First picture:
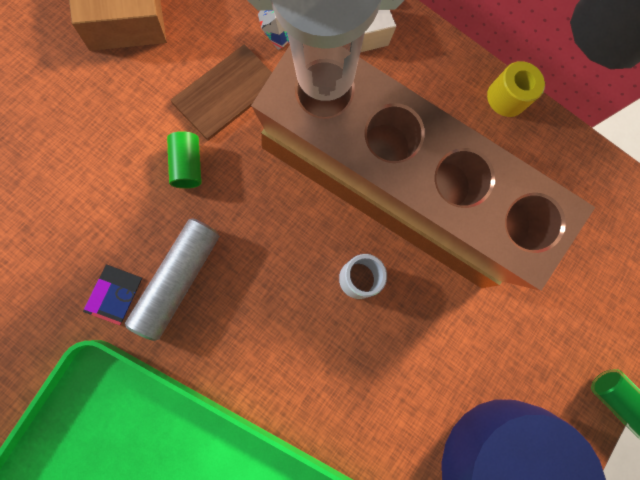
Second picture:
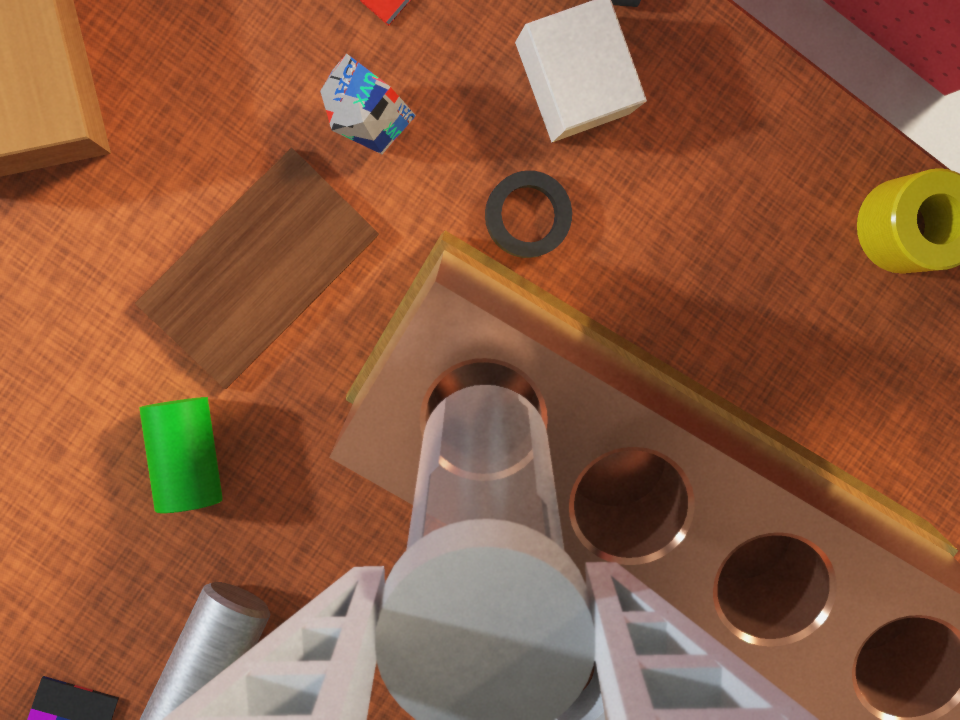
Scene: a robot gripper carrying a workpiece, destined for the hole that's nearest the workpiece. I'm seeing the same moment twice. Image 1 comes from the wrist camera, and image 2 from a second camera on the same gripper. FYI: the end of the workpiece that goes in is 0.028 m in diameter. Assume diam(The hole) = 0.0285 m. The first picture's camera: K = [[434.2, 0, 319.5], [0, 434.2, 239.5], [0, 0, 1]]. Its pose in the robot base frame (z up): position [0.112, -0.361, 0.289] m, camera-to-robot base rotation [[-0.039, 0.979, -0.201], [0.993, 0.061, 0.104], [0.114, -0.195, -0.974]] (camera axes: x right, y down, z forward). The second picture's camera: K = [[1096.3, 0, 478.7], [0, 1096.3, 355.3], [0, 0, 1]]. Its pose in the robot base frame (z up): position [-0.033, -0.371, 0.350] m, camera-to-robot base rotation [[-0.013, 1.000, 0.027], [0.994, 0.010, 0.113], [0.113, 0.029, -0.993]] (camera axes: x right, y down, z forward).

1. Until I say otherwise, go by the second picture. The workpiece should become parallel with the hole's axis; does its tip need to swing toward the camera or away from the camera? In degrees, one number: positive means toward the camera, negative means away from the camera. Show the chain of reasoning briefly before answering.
Tip at (485, 442)
50 mm back along its center line: (485, 543)
If it were straight, that would be at (484, 527)
The difference has a component of 17.0 px away from the camera
At about 5.17 px/mm, that's 17.0 / 5.17 = 3.3 mm
Its back end leans asin(3.3 / 50) = 4° that way, so its tip points toward the camera
Answer: -4
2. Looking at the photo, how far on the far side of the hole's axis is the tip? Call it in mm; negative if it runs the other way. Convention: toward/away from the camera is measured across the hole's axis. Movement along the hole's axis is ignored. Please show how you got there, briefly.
The second picture: tip at (485, 442), hole at (483, 420)
The first picture: tip at (325, 71), hole at (324, 88)
Let g be the gap along the axis, d the offset away from the second picture's camera, and s the offset to the right in the second picture
s ≈ 0.5 mm
In the second picture it looks 4.9 mm out along the axis: 0.29 g + 0.96 d = 4.9
In the first picture it looks 7.9 mm out along the axis: 0.33 g - 0.94 d - 0.04 s = 7.9
Solving: g = 20.7 mm, d = -1.2 mm
Answer: -1.2
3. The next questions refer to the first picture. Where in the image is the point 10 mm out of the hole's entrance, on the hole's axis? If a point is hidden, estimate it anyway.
(324, 81)
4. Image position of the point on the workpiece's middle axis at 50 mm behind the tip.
(325, 26)
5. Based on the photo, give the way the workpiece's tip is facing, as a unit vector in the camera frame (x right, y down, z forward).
[0.01, -0.07, 1.00]
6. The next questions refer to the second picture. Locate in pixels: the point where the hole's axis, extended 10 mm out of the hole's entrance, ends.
(483, 432)
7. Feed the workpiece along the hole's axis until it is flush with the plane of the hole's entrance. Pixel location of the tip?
(485, 415)
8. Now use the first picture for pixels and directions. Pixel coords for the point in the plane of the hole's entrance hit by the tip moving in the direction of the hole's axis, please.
(325, 86)
